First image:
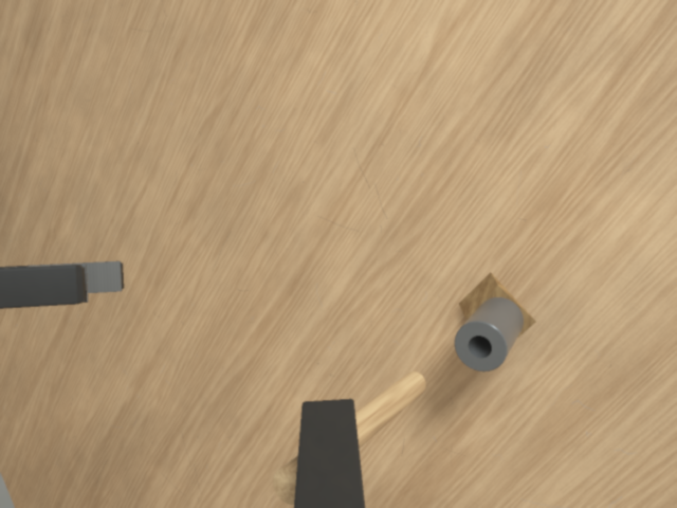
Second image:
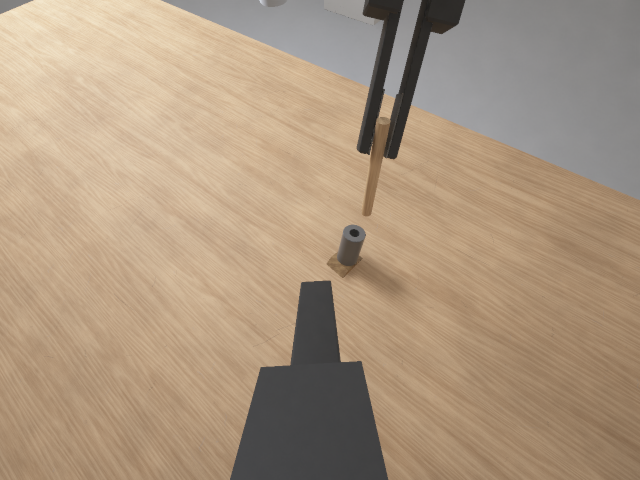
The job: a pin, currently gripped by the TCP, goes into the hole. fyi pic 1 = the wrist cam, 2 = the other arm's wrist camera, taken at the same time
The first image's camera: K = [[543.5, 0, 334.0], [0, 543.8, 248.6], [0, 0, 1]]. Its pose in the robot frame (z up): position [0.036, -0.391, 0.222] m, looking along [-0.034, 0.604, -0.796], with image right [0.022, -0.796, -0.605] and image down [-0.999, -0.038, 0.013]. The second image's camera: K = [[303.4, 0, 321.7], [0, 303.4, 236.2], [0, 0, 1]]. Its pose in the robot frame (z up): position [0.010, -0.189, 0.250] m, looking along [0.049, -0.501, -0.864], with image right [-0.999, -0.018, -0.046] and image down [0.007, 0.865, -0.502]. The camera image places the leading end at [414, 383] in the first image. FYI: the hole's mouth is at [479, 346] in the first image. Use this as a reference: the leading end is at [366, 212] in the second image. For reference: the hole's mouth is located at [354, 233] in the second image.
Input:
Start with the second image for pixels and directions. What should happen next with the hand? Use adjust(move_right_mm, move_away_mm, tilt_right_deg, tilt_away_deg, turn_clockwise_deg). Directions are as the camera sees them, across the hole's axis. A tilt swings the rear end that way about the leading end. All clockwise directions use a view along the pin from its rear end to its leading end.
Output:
adjust(-3.9, 10.9, 5, 2, 0)
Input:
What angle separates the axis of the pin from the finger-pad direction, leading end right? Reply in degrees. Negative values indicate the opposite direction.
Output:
9
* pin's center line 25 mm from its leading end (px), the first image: [381, 410]
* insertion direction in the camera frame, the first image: [0.47, -0.17, 0.87]
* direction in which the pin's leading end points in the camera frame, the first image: [0.49, -0.08, 0.87]
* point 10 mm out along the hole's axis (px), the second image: [356, 224]
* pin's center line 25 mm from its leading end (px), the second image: [371, 185]
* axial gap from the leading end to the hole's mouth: 36.4 mm
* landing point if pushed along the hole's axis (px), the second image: [356, 244]
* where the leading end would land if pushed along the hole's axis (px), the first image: [448, 345]
